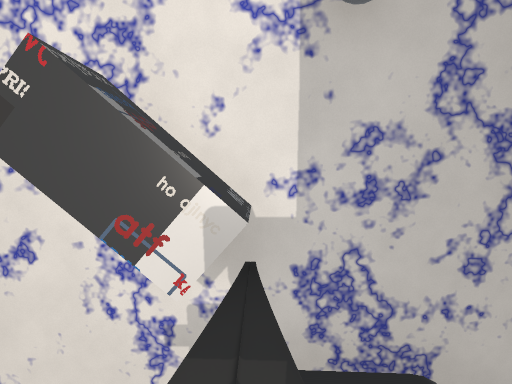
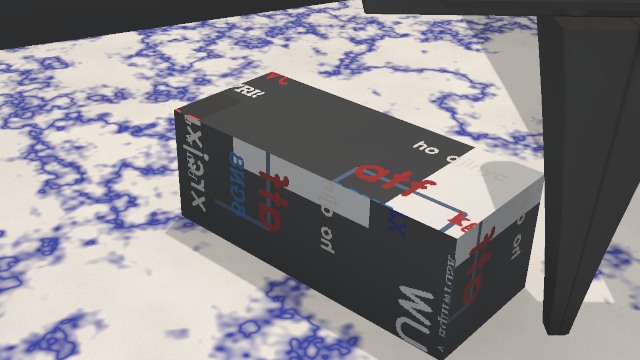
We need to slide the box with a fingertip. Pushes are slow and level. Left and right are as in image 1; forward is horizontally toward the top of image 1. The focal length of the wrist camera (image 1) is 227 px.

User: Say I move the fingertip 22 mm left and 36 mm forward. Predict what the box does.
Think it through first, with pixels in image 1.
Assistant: The push goes from (250, 265) to (213, 206).
In image 1, it goes mostly up.
The center of mass is at (134, 173). Projected to the push's height, it's at (145, 173).
The push's line passes right of the center of mass.
Pushing up, right of the center of mass, turns it counterclockwise.
Answer: It slides, and turns counterclockwise by about 10° (seen from above).
